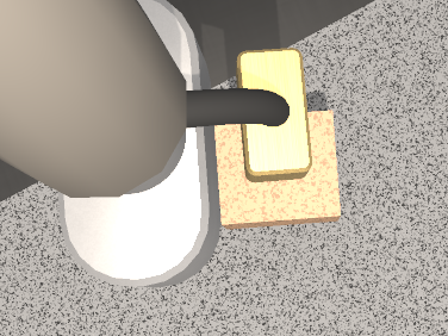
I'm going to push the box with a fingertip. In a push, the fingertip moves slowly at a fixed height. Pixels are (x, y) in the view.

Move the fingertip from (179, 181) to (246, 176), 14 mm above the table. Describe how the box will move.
It slides along with almost no turn.
